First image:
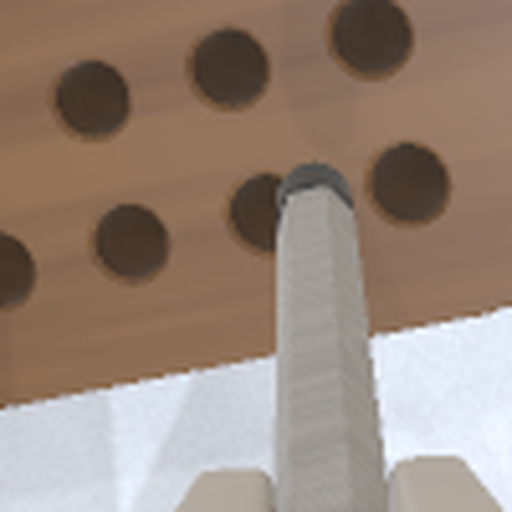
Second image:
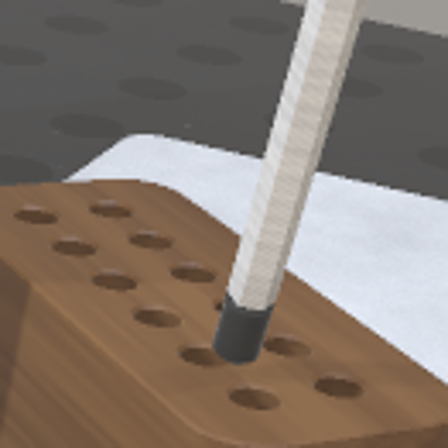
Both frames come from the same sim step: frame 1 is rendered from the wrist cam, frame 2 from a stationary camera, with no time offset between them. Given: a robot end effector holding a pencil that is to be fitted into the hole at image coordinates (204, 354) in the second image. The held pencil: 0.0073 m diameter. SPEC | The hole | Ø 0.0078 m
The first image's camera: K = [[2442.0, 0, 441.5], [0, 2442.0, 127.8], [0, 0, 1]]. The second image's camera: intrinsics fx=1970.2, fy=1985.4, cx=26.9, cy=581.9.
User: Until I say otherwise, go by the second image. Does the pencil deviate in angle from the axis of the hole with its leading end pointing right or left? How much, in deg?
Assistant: Left, 6 degrees
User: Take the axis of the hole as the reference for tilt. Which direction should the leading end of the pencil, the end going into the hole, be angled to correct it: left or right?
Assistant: right
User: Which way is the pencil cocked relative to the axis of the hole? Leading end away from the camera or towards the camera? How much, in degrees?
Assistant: Away, 16 degrees
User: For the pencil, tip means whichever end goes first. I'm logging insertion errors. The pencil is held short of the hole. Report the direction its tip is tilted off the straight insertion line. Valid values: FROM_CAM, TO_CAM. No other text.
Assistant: FROM_CAM
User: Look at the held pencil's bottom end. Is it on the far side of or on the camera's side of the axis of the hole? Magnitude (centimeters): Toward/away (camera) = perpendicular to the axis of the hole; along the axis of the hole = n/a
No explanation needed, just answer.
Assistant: Camera's side, 0.5 cm
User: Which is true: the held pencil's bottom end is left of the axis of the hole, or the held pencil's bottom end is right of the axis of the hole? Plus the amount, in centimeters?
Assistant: Right, 0.4 cm
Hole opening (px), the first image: (265, 213)
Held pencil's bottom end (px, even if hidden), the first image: (314, 197)
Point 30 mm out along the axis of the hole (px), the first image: (164, 286)
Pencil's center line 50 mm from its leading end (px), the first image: (321, 333)
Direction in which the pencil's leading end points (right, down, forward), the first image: [-0.06, -0.18, 0.98]
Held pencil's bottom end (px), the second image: (234, 352)
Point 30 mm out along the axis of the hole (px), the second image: (233, 164)
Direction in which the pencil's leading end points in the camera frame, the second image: [-0.15, 0.67, 0.73]
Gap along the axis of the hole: 0.3 cm
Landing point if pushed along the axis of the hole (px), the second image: (231, 371)
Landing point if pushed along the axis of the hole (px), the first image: (322, 191)
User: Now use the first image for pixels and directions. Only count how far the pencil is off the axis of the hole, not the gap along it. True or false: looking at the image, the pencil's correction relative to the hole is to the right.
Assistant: False
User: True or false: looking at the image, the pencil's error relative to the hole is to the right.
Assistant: True
